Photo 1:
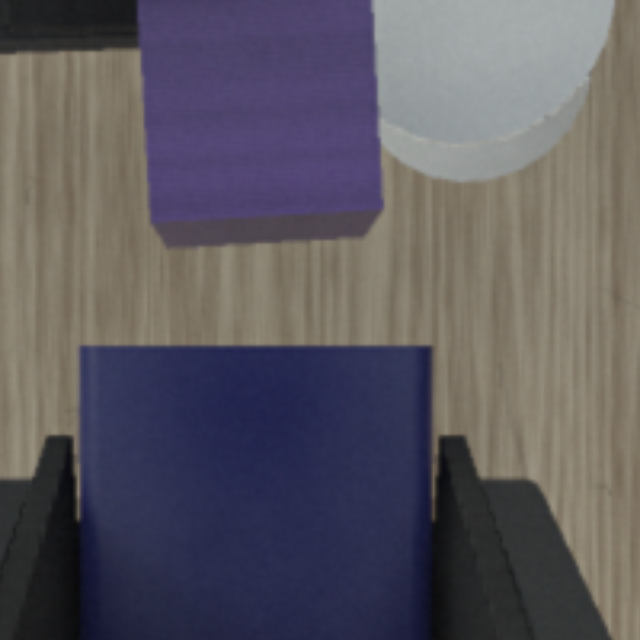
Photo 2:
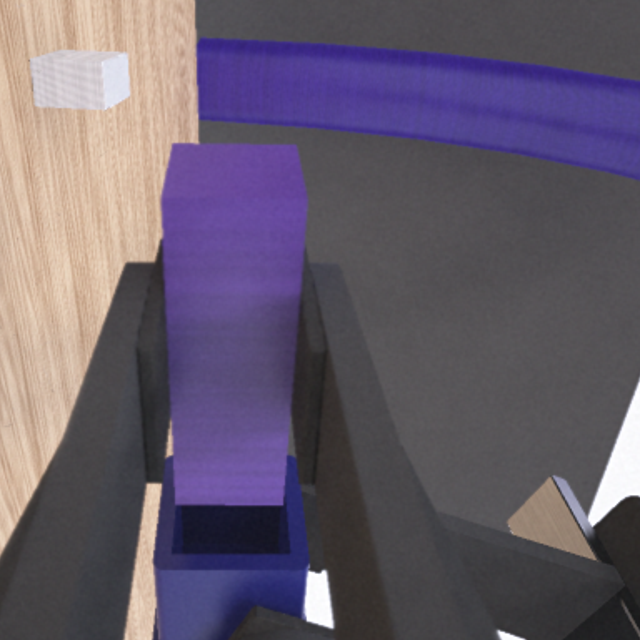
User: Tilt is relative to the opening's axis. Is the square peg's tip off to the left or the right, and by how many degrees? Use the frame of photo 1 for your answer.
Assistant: The right, 3.2°
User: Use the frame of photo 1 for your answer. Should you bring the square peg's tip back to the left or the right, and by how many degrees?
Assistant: The left, 3.2°
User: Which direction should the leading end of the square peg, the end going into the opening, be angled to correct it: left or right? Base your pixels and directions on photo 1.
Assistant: left
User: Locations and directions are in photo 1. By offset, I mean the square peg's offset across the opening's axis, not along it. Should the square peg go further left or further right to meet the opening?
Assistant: left
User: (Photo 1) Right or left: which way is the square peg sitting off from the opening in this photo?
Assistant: right
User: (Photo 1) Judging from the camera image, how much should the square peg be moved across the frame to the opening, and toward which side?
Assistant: 0.9 mm toward the left
